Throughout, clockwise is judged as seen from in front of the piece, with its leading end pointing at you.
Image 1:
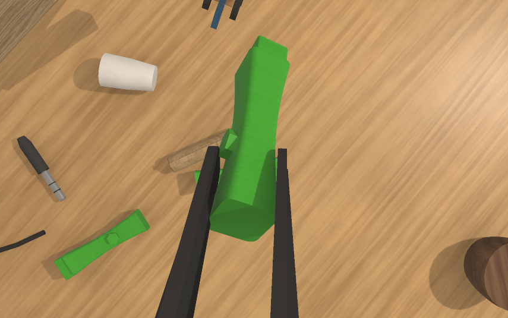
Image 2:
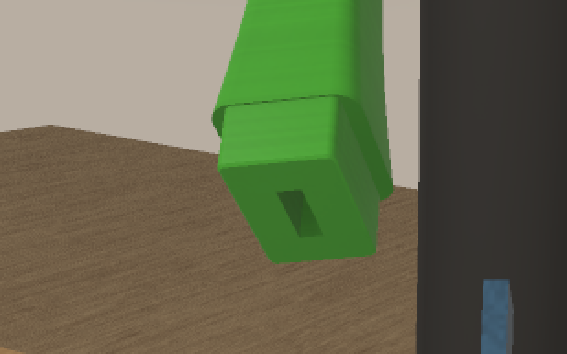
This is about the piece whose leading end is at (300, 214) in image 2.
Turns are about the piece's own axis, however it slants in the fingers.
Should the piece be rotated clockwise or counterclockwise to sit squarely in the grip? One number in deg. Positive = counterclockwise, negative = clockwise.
-26
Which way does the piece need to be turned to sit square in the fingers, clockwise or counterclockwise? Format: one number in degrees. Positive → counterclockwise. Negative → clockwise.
-26
